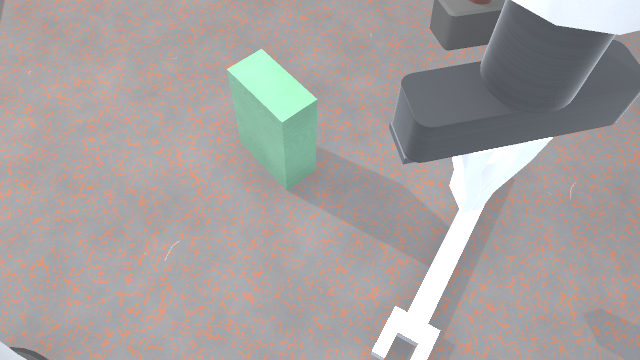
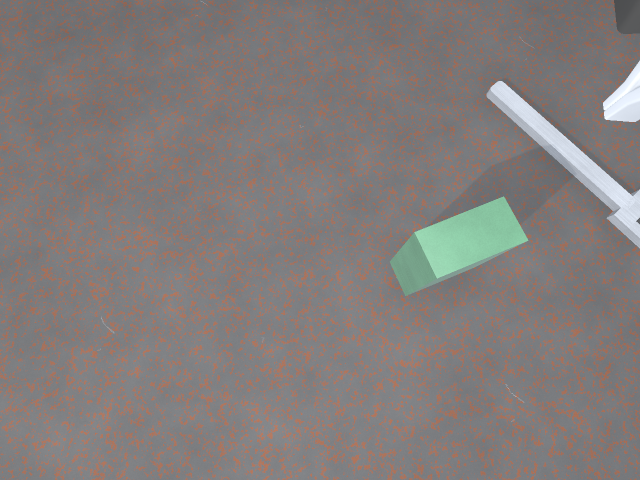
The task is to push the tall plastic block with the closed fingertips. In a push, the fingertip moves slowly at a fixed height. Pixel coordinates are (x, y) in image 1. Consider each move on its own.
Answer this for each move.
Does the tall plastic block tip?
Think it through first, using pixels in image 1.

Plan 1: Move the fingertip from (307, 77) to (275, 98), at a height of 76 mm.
Center of mass: (274, 123)
The push is 76 mm up, and the edge of the base is 16 mm past the center of mass.
Tipping takes table friction over about 0.2, and most tables have more.
Answer: Yes.

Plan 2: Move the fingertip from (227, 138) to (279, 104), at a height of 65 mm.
Center of mass: (274, 123)
The push is 65 mm up, and the edge of the base is 16 mm past the center of mass.
Tipping takes table friction over about 0.2, and most tables have more.
Answer: Yes.

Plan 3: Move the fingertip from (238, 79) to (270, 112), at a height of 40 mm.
Center of mass: (274, 123)
The push is 40 mm up, and the edge of the base is 32 mm past the center of mass.
Tipping takes table friction over about 0.8, and most tables have less.
Answer: No.
